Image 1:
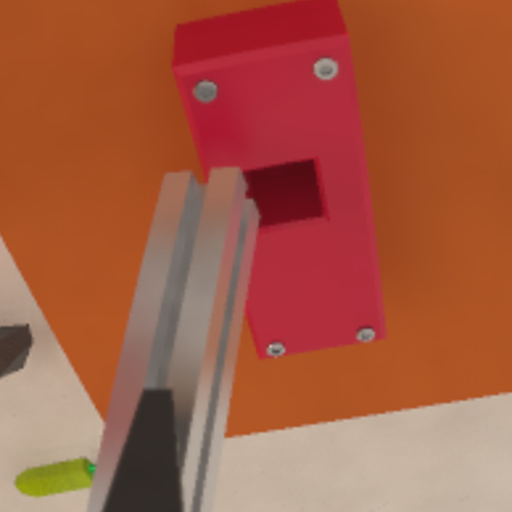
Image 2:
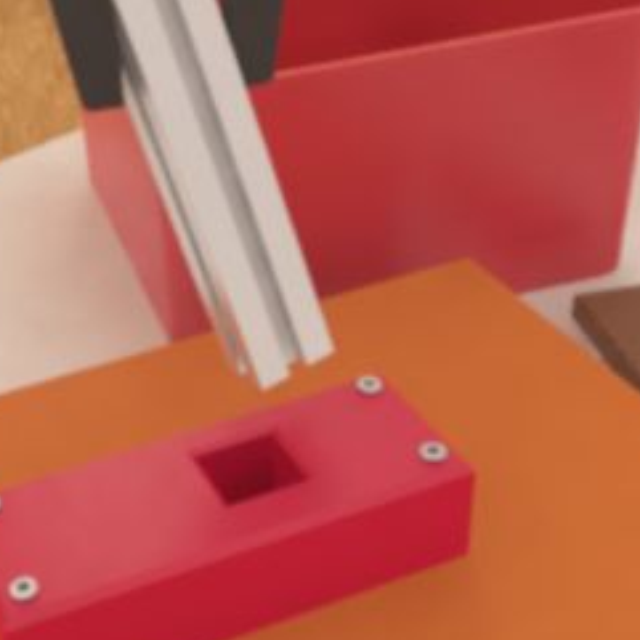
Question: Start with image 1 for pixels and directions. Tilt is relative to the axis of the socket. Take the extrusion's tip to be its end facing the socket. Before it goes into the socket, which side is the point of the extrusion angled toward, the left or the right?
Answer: It's angled toward the right.
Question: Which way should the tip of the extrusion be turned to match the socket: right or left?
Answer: Left
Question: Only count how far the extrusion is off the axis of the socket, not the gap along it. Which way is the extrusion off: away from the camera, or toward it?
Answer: toward
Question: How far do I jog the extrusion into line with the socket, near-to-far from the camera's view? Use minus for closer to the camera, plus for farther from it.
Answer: +10.4 mm
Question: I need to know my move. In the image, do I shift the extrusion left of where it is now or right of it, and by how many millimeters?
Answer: Right of it, 14.3 mm
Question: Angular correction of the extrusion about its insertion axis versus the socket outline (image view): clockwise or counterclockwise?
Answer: clockwise
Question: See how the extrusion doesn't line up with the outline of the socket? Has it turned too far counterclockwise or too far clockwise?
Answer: counterclockwise
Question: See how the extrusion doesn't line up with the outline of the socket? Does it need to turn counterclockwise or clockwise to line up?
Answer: clockwise
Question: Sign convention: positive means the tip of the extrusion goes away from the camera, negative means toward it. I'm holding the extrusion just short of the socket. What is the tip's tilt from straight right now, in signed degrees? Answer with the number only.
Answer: -14
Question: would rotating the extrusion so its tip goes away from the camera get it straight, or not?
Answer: yes
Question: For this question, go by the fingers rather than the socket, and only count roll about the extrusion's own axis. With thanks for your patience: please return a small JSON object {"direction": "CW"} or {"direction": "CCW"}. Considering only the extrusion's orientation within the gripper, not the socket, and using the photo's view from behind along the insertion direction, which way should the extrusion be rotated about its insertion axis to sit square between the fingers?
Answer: {"direction": "CW"}
